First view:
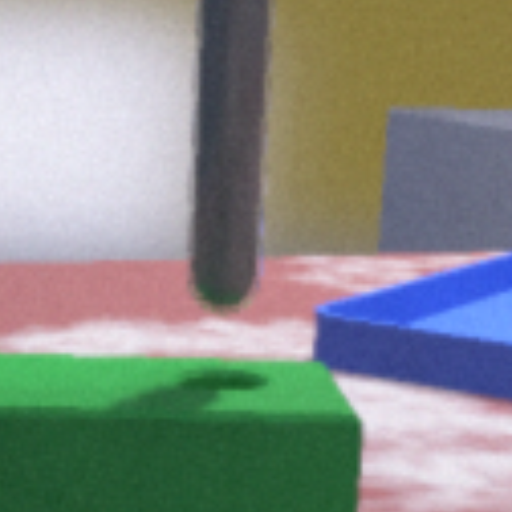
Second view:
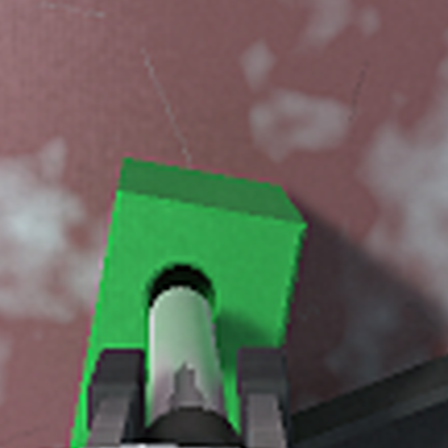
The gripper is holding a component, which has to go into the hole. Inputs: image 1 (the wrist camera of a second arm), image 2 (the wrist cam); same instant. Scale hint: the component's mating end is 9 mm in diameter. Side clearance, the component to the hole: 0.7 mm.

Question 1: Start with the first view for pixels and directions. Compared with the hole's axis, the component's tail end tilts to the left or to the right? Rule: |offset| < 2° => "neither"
neither
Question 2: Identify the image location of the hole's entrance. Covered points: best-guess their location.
(220,379)
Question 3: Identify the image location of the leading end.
(221,313)
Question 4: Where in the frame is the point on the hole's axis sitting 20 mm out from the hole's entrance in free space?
(228,214)
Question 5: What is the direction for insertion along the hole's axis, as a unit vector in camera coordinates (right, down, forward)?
[-0.05, 0.96, 0.27]
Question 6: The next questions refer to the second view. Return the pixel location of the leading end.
(180,311)
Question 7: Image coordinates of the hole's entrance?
(182,299)
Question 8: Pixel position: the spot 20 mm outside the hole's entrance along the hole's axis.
(185,328)
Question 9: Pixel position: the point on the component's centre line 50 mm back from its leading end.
(186,404)
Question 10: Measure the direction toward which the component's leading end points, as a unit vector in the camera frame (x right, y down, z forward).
[-0.04, -0.12, 0.99]
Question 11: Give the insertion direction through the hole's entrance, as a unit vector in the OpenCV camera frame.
[-0.05, -0.12, 0.99]
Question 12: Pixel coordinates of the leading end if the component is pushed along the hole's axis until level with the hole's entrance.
(179,300)
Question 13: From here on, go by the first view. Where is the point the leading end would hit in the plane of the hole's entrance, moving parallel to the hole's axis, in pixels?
(218,378)
